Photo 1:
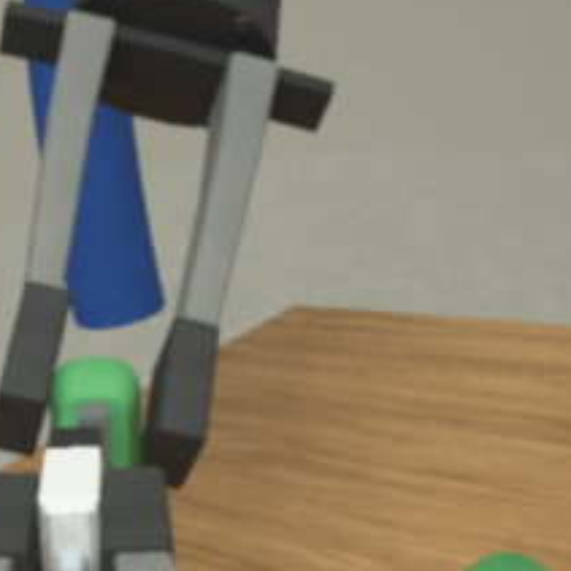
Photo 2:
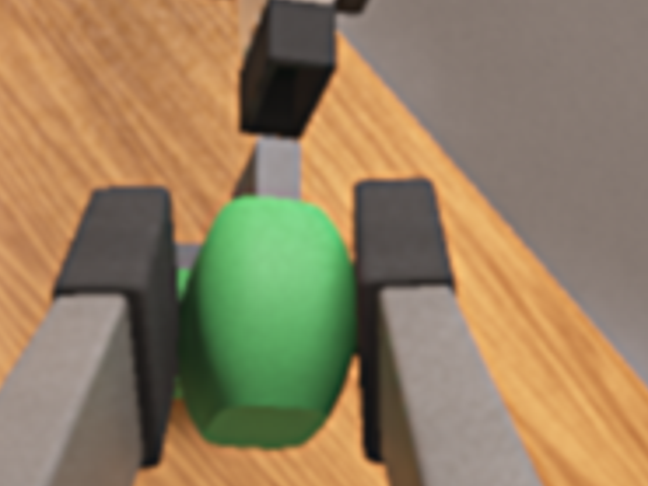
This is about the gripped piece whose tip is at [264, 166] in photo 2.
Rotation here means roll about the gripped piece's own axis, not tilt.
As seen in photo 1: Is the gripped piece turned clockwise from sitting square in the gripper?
no
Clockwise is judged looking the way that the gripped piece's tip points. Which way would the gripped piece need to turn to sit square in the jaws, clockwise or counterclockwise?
counterclockwise
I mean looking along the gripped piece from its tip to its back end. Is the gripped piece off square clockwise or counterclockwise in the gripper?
counterclockwise
